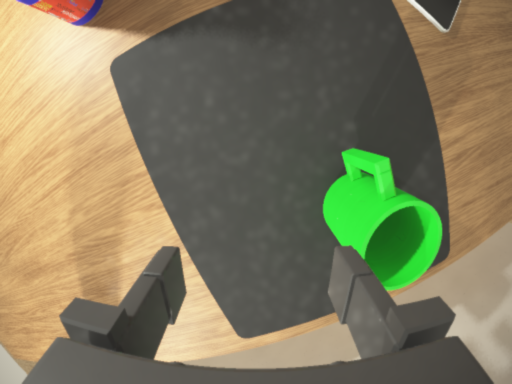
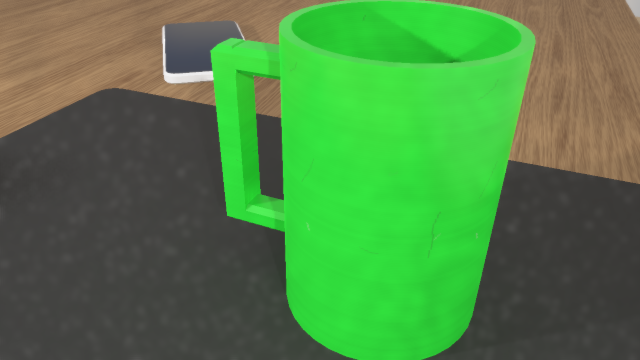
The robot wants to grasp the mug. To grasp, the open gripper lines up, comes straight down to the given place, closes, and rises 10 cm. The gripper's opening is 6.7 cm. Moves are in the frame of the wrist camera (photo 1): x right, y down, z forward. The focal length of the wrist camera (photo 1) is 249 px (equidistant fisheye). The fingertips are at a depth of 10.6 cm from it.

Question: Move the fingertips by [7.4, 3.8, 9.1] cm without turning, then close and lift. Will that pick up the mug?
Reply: No

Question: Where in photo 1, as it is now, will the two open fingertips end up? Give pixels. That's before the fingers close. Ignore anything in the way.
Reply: [305, 280] and [376, 274]

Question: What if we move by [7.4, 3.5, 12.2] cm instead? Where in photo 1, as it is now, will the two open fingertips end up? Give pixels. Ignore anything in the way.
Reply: [299, 266] and [363, 262]

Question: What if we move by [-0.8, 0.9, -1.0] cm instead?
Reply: [162, 297] and [319, 299]

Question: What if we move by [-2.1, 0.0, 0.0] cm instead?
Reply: [141, 267] and [284, 272]

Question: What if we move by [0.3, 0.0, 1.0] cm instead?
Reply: [194, 265] and [330, 264]

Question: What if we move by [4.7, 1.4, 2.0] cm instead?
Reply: [283, 285] and [393, 276]

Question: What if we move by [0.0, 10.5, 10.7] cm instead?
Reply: [222, 336] and [290, 336]

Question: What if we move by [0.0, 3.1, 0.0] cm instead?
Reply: [188, 329] and [325, 329]

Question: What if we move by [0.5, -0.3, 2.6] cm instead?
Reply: [204, 252] and [326, 251]
